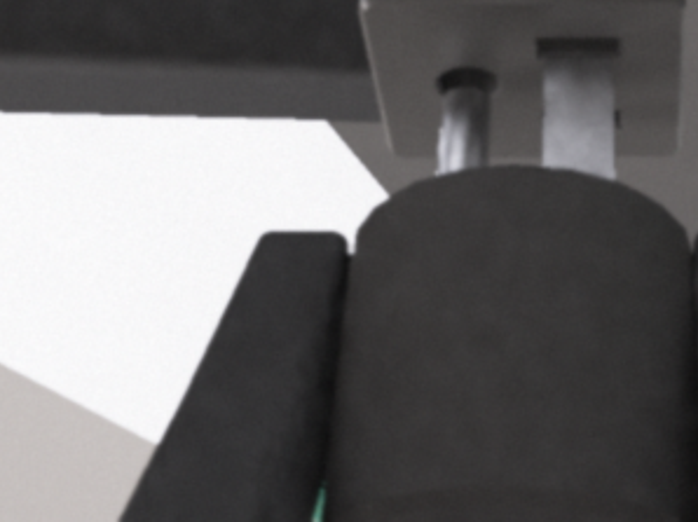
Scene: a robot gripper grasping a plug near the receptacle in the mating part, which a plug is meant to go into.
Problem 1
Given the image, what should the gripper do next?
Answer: It's lined up and straight, so guide it straight in.
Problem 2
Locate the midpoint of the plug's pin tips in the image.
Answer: x=528, y=96
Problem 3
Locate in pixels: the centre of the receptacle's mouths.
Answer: x=528, y=85
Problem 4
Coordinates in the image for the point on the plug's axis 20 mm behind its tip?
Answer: x=521, y=296
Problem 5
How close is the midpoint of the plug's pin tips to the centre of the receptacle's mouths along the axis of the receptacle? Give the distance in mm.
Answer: 1.2 mm
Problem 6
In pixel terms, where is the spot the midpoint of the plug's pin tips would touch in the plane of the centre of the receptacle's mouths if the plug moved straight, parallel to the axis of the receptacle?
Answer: x=528, y=85
